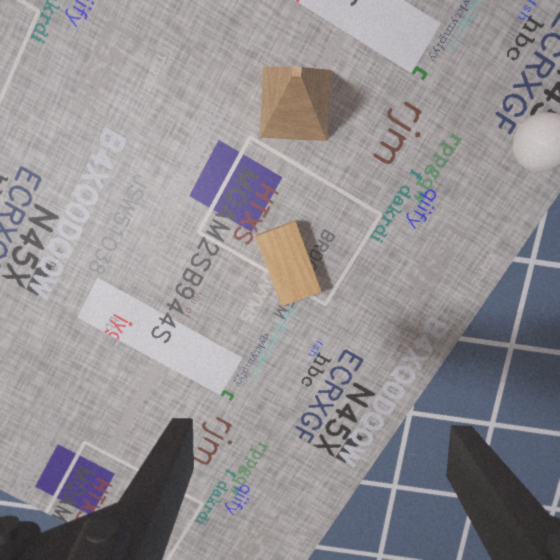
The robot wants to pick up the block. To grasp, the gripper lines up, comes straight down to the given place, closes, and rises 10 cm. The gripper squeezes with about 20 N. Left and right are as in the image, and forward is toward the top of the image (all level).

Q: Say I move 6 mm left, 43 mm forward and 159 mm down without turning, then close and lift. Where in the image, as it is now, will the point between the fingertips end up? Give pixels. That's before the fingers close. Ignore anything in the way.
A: (292, 219)

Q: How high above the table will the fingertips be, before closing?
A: 4 mm

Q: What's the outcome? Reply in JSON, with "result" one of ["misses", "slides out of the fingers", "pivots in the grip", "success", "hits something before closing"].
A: {"result": "slides out of the fingers"}
